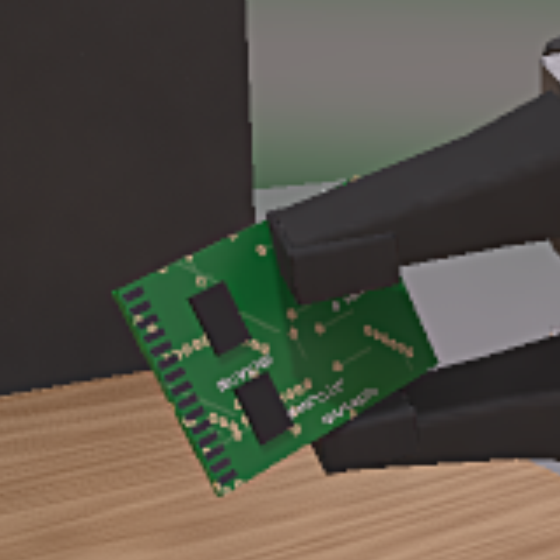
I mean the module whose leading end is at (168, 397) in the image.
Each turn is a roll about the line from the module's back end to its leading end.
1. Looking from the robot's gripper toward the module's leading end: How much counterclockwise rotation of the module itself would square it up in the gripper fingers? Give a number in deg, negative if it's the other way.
29

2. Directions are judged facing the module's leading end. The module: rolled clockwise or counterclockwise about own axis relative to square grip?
counterclockwise

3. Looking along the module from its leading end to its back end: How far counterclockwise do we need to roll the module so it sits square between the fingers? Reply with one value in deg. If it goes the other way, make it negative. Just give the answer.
-29

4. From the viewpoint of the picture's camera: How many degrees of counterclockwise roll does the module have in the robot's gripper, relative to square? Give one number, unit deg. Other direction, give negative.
29
